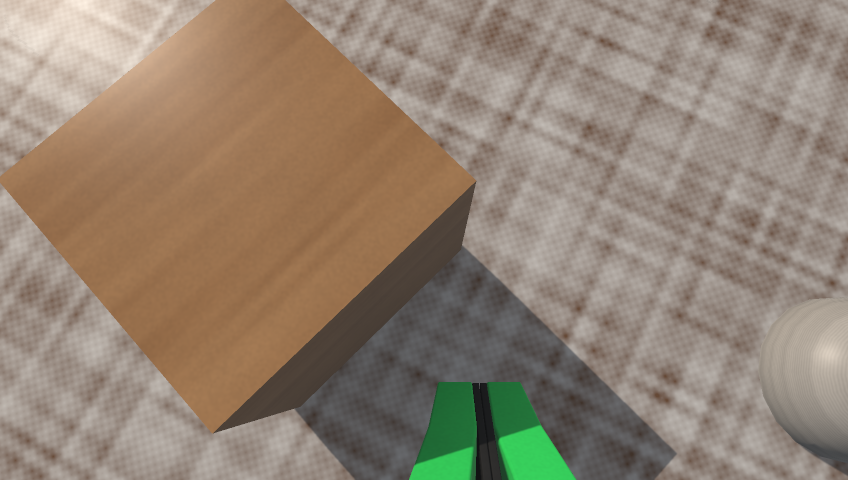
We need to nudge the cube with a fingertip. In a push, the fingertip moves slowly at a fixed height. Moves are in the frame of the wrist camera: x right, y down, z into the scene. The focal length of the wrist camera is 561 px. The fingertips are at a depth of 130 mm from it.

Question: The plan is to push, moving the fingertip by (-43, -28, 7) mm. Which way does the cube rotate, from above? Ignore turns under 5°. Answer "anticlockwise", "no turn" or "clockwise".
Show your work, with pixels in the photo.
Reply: The push goes from (478, 424) to (299, 300).
In the photo, it goes mostly left.
The center of mass is at (280, 222). Projected to the push's height, it's at (303, 244).
The push's line passes below the center of mass.
Pushing left, below the center of mass, turns it clockwise.
Answer: clockwise

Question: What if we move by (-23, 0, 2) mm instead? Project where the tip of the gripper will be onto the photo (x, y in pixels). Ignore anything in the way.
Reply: (379, 422)
